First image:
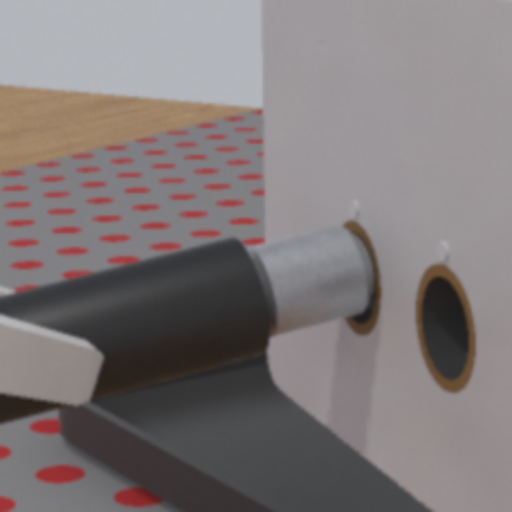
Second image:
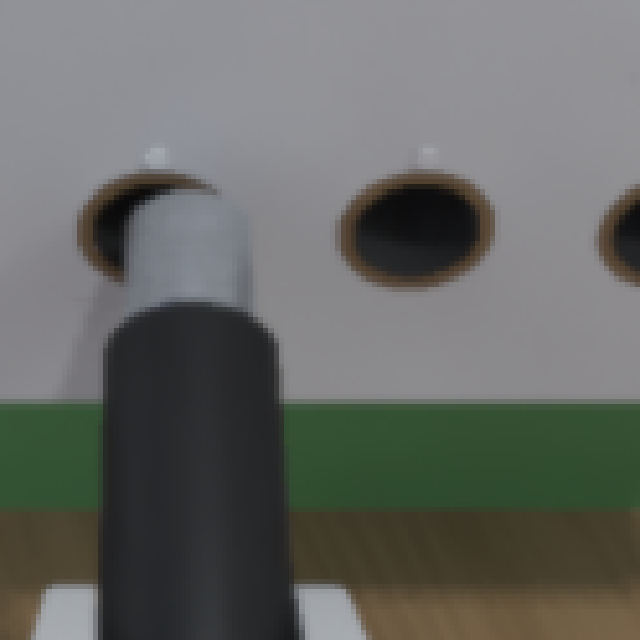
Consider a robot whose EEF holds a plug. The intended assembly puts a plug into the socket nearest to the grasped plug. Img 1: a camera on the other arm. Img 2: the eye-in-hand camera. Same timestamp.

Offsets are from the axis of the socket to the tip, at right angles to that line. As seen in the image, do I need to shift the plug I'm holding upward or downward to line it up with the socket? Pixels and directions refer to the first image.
downward
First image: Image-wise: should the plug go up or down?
Down
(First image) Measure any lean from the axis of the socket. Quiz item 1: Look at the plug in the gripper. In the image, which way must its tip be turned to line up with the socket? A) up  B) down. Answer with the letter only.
B
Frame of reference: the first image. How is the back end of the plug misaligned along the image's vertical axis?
Tilted down
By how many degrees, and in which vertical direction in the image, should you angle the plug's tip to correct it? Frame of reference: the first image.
8° down
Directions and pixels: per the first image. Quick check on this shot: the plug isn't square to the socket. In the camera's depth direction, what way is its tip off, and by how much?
Toward the camera, 3°
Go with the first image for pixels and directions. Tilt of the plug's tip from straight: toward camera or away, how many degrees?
Toward, 3°
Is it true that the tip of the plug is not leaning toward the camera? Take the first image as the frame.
No
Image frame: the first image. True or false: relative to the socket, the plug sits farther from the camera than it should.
False
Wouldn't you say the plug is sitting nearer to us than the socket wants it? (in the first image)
Yes
